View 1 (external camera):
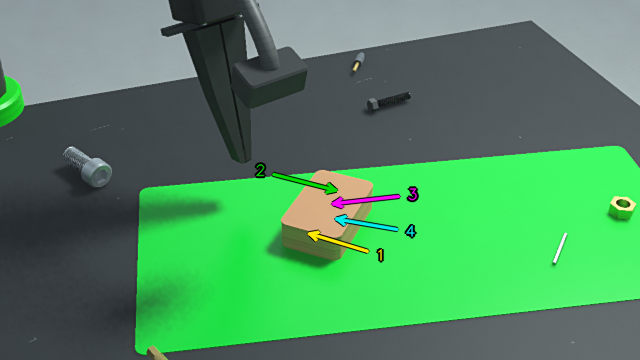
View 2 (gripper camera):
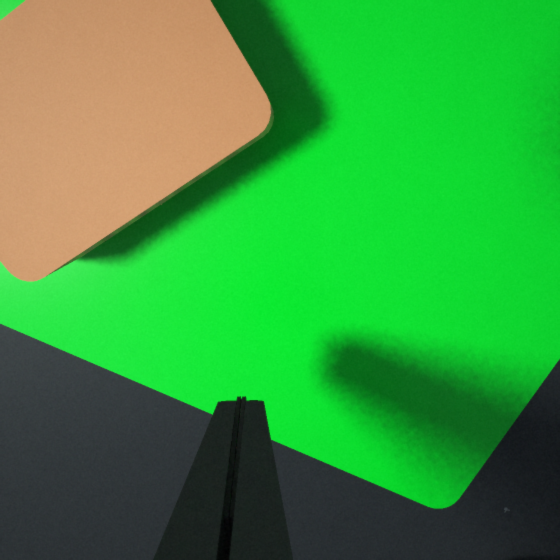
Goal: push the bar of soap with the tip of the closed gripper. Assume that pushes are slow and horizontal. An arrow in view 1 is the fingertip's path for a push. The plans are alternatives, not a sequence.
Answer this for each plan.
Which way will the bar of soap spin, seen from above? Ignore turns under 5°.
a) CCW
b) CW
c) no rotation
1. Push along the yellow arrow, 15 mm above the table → b
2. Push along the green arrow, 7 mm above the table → b
